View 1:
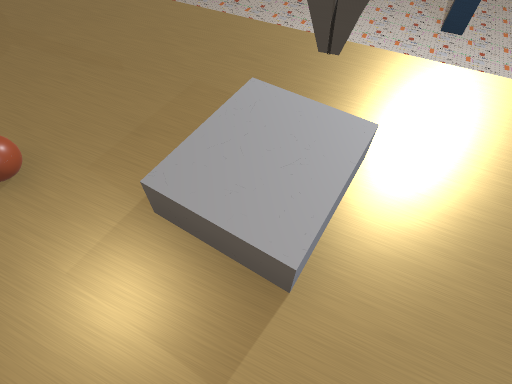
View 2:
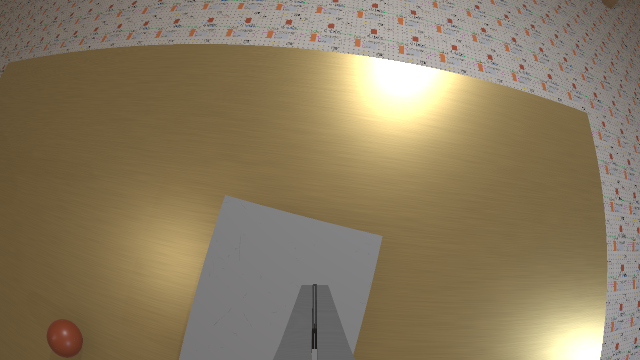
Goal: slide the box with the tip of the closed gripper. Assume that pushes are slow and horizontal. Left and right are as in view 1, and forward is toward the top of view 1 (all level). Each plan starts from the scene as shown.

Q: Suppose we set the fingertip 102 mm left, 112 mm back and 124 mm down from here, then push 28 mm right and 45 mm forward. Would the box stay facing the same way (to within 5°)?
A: Yes

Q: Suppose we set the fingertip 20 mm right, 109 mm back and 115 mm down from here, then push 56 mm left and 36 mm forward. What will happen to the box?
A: It slides, and turns clockwise by about 15° (seen from above).

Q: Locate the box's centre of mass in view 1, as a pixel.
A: (268, 168)

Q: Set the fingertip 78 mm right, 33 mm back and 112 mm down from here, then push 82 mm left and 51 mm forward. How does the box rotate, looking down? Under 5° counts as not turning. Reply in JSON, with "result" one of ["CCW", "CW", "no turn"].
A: {"result": "CCW"}

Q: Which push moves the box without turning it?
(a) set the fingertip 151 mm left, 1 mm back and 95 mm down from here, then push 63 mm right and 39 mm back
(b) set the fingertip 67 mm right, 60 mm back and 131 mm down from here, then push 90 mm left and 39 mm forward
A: (b)

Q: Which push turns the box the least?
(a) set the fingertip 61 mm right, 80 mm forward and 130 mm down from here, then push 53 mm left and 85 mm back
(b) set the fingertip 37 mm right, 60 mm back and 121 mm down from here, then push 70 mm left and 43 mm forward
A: (b)
